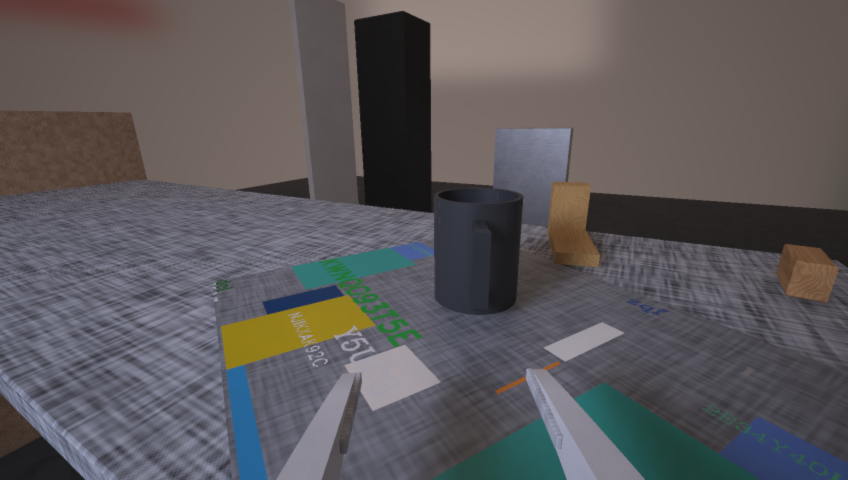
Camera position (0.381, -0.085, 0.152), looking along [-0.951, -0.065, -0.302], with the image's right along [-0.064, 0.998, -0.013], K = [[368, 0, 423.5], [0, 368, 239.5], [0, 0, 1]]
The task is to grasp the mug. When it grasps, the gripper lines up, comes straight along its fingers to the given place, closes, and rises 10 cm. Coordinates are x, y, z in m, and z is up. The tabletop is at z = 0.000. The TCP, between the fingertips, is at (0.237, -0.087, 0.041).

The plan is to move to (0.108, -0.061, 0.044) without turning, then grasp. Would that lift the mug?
Yes.

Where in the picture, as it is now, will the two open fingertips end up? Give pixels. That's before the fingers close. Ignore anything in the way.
(430, 267) and (526, 265)

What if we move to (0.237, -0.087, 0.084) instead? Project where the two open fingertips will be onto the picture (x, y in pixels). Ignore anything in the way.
(355, 290) and (533, 287)

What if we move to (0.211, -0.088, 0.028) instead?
(371, 364) and (511, 362)

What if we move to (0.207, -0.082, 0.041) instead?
(383, 340) and (523, 337)
